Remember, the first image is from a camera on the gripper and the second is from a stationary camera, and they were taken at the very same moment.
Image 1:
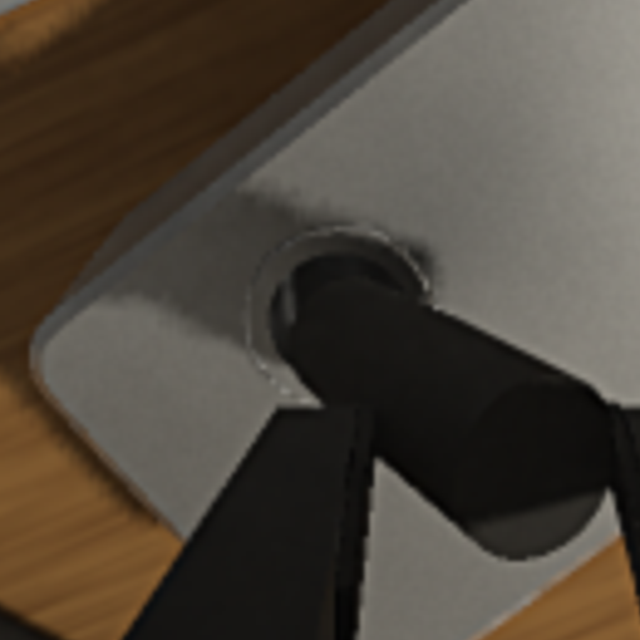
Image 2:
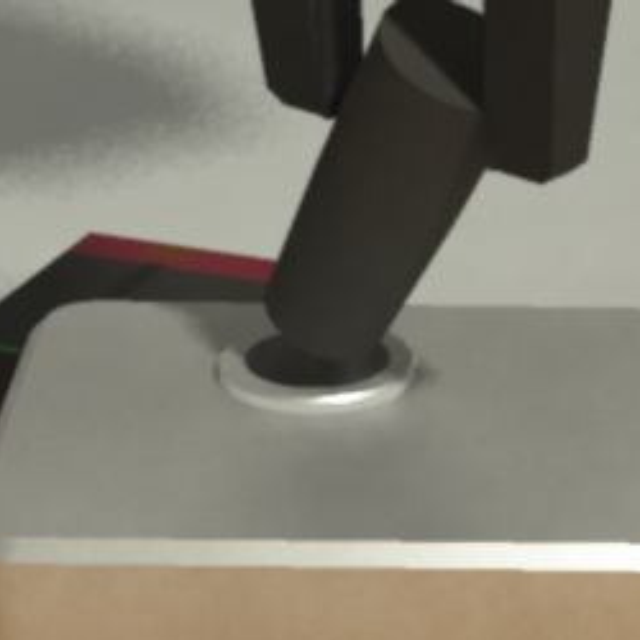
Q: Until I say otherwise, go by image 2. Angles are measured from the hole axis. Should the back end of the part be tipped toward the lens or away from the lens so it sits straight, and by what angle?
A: Away from the lens, 20°
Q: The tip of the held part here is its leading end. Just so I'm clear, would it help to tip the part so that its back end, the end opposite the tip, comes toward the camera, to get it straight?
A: No
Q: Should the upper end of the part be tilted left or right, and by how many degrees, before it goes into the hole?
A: Left, 22 degrees
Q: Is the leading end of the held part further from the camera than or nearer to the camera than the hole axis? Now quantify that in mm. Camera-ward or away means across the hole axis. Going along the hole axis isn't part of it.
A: 1 mm nearer
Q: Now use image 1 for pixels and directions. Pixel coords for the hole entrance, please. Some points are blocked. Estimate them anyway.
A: (339, 320)
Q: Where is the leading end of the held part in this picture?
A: (345, 337)
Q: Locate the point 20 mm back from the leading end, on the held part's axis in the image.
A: (437, 399)
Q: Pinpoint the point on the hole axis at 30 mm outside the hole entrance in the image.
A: (316, 436)
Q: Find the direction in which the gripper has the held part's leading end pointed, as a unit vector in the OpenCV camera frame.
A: [-0.49, -0.15, 0.86]
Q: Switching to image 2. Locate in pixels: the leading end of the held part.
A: (323, 314)
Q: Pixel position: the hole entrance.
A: (317, 358)
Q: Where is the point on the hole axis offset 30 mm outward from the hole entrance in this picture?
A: (309, 89)
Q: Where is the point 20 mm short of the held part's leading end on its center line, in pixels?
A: (391, 179)
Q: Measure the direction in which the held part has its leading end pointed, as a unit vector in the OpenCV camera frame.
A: [-0.41, 0.62, 0.66]
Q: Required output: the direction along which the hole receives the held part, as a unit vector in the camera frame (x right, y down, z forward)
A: [-0.02, 0.88, 0.48]
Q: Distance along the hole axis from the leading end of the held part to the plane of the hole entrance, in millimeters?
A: 5 mm
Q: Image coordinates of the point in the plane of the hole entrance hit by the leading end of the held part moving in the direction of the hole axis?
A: (324, 360)
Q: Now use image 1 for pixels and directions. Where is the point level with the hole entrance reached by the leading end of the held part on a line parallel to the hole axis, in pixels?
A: (349, 320)
